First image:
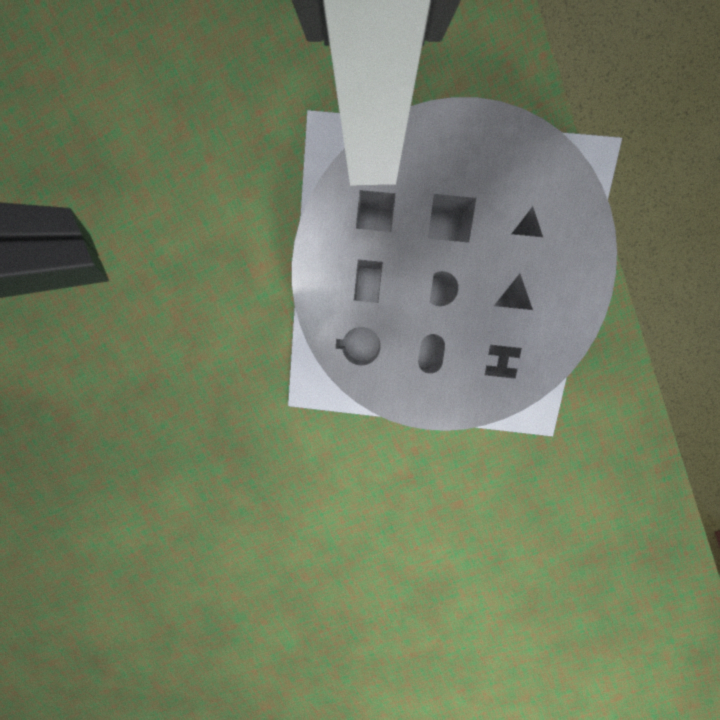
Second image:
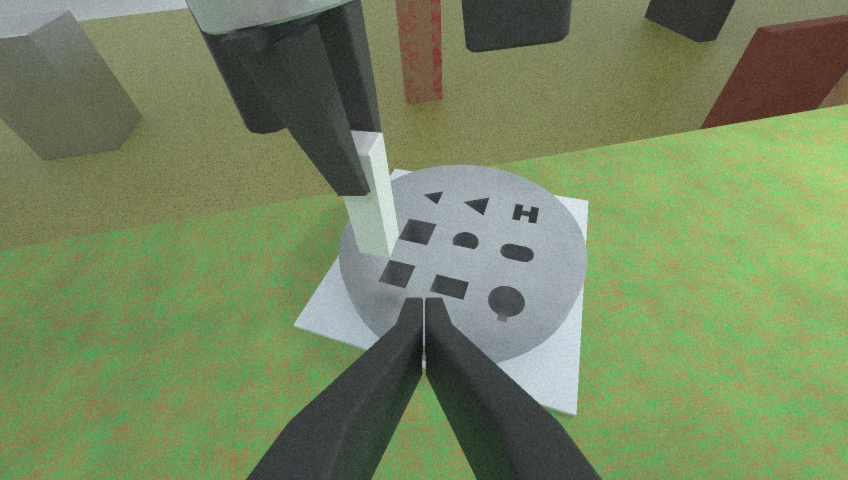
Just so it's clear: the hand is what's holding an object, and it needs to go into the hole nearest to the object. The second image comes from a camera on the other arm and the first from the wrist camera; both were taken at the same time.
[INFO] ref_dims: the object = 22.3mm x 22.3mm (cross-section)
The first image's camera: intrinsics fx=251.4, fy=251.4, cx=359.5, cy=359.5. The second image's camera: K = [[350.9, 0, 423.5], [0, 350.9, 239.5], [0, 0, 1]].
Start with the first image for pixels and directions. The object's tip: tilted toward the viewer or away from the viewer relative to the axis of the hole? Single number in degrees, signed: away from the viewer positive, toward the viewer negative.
0.0
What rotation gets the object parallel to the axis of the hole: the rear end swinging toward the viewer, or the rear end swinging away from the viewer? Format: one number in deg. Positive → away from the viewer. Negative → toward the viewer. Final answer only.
0.0
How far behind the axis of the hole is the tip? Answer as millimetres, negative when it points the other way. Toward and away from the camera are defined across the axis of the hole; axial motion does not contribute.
8.1
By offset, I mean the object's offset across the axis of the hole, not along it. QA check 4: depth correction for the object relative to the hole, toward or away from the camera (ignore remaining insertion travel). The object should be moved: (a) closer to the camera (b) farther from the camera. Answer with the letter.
a
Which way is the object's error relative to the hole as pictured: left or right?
Left
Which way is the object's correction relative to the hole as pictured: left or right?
Right
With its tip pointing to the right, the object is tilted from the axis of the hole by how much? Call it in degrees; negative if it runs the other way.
0.0
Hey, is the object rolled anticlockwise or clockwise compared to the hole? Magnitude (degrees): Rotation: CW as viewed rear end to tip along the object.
anticlockwise, 6.1°
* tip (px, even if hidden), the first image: (372, 161)
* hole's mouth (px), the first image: (375, 211)
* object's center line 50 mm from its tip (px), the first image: (375, 51)
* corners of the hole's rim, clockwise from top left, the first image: (359, 189), (395, 193), (391, 232), (355, 228)
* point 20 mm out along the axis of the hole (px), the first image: (376, 195)
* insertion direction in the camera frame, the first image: [0.04, -0.14, 0.99]
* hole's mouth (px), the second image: (397, 273)
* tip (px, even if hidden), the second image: (379, 244)
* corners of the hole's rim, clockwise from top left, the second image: (389, 259), (415, 265), (405, 288), (378, 281)
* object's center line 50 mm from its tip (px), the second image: (367, 190)
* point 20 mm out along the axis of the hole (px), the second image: (394, 257)
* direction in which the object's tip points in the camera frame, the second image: [0.06, 0.67, 0.74]
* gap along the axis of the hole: 35.6 mm
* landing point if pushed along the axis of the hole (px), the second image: (386, 274)
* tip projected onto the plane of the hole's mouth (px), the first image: (372, 197)
